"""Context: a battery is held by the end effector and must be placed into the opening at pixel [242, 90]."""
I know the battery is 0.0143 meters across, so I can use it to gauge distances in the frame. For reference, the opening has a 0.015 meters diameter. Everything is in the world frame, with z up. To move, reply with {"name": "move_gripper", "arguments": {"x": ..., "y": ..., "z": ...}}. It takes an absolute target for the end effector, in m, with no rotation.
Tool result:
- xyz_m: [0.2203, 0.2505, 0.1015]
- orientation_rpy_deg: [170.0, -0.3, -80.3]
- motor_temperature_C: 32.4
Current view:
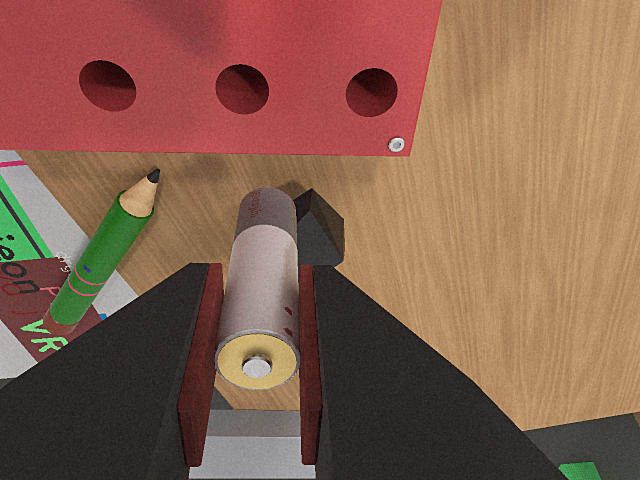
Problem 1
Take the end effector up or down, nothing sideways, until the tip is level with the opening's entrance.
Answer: {"name": "move_gripper", "arguments": {"x": 0.2203, "y": 0.2505, "z": 0.0668}}
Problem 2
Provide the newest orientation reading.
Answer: [170.0, -0.3, -80.3]
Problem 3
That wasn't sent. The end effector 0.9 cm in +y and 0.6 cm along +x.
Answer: {"name": "move_gripper", "arguments": {"x": 0.2263, "y": 0.2595, "z": 0.1015}}
